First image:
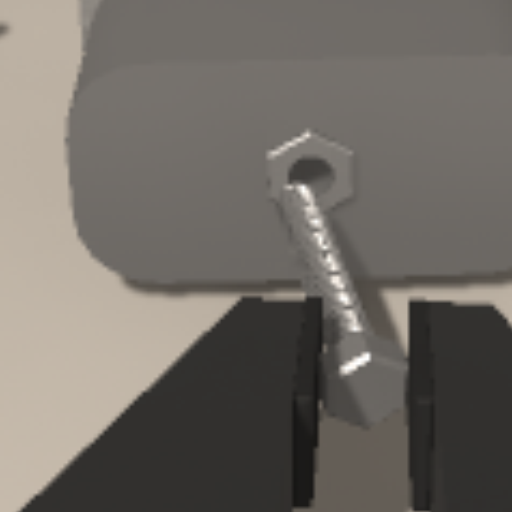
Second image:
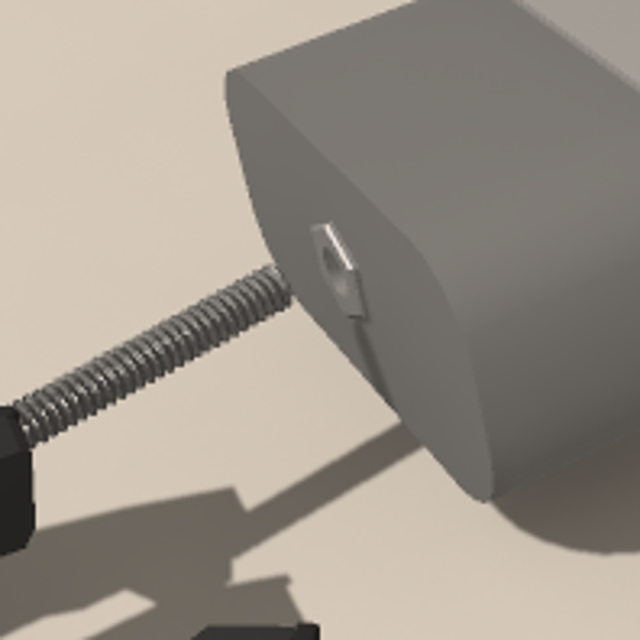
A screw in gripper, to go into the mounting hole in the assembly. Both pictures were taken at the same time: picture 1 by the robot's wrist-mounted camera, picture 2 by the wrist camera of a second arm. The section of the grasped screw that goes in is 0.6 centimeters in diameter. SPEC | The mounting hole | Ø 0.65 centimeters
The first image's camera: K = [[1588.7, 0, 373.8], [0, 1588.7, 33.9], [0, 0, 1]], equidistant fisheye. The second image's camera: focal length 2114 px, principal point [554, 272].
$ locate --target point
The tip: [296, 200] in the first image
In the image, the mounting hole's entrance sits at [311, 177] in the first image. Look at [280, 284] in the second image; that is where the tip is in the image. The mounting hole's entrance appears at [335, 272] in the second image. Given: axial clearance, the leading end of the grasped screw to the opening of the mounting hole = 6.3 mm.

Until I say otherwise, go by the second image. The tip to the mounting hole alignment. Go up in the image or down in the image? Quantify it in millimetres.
down, 1.2 mm

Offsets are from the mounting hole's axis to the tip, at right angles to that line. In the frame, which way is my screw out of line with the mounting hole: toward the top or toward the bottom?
top

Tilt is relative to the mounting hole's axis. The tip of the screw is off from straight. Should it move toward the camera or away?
toward

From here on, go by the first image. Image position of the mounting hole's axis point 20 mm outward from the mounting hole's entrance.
[315, 254]

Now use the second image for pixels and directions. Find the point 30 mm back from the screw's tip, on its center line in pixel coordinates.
[59, 405]

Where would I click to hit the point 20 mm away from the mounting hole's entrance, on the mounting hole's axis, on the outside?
[180, 337]

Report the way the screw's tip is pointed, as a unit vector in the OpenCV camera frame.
[0.77, -0.45, 0.45]

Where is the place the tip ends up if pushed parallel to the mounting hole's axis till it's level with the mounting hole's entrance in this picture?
[328, 264]

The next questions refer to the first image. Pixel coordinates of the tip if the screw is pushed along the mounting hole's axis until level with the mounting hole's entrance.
[295, 177]
